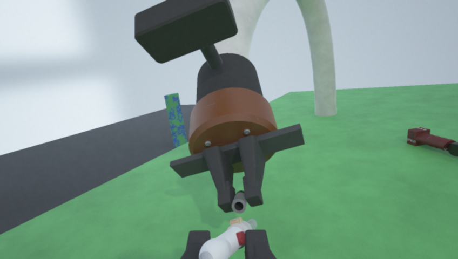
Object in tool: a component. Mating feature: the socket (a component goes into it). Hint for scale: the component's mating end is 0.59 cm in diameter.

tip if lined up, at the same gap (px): (236, 215)
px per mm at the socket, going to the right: 1.5
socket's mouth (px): (238, 206)
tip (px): (252, 224)
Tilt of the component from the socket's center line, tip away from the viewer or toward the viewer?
away
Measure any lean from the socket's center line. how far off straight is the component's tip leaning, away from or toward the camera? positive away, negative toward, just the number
+4°
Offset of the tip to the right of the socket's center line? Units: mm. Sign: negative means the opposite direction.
10.4
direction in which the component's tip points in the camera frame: [0.41, 0.12, 0.91]
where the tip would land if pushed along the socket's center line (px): (253, 213)
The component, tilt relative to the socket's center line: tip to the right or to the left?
right
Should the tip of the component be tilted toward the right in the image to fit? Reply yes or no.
no
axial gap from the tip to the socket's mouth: 17.7 mm
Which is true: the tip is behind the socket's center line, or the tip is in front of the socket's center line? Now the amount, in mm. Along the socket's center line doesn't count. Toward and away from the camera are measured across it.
2.9 mm behind
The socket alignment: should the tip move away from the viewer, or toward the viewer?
toward
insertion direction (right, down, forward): [0.13, 0.00, 0.99]
